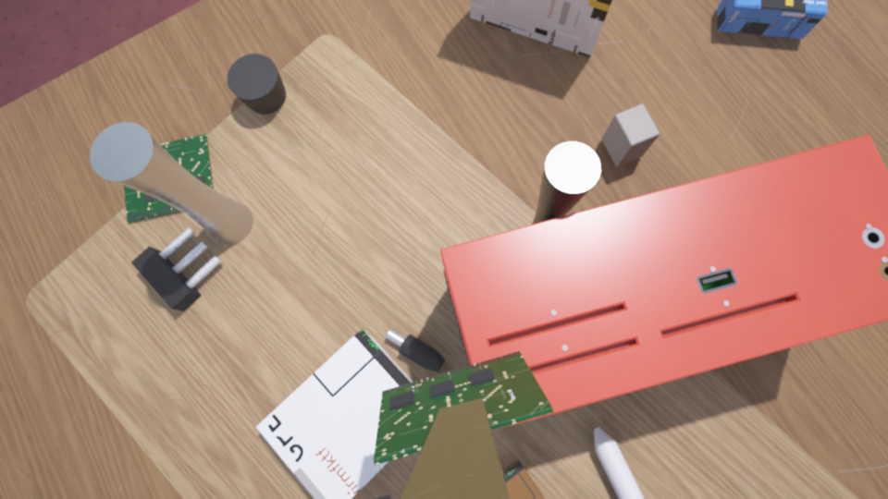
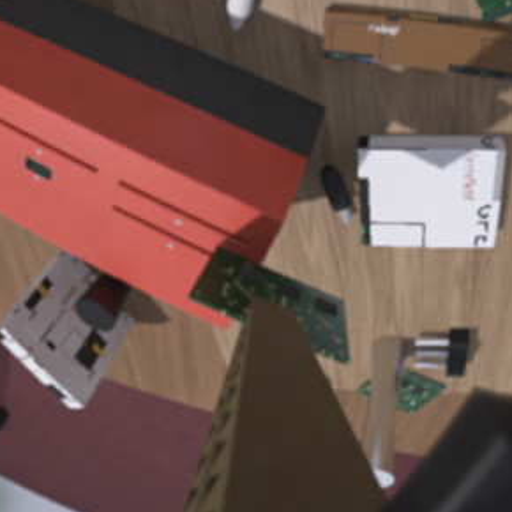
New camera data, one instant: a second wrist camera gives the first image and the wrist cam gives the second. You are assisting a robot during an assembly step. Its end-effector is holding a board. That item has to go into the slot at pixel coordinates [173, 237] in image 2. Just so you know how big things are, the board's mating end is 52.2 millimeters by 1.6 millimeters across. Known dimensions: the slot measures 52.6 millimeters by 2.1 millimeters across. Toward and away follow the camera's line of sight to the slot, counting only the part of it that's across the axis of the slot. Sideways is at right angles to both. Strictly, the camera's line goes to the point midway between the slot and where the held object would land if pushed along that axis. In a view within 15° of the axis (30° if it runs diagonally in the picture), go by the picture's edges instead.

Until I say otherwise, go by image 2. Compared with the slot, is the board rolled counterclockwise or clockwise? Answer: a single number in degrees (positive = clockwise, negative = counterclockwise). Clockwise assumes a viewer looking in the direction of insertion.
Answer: -1.1
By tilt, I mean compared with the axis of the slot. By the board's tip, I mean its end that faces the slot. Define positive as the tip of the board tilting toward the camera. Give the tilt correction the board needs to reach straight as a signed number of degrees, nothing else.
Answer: 23.4
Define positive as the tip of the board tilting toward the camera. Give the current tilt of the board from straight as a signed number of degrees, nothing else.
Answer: -23.4
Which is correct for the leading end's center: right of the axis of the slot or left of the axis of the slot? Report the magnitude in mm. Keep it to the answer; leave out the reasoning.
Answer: 42 mm right
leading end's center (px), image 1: [451, 372]
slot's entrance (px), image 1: [557, 324]
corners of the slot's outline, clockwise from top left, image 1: [488, 340], [623, 303], [625, 308], [490, 345]
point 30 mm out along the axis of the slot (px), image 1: [573, 315]
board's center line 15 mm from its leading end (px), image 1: [454, 389]
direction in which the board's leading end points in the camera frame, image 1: [-0.07, -0.16, 0.98]
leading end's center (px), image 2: [279, 274]
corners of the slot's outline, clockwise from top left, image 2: [114, 206], [235, 265], [234, 268], [113, 209]
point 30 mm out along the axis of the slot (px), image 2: [140, 290]
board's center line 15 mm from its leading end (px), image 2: [277, 290]
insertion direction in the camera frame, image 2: [0.27, -0.50, 0.83]
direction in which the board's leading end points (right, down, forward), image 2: [0.11, -0.15, 0.98]
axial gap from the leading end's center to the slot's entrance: 1 mm
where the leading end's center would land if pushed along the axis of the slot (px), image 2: [280, 273]
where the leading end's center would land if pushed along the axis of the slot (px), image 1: [451, 372]
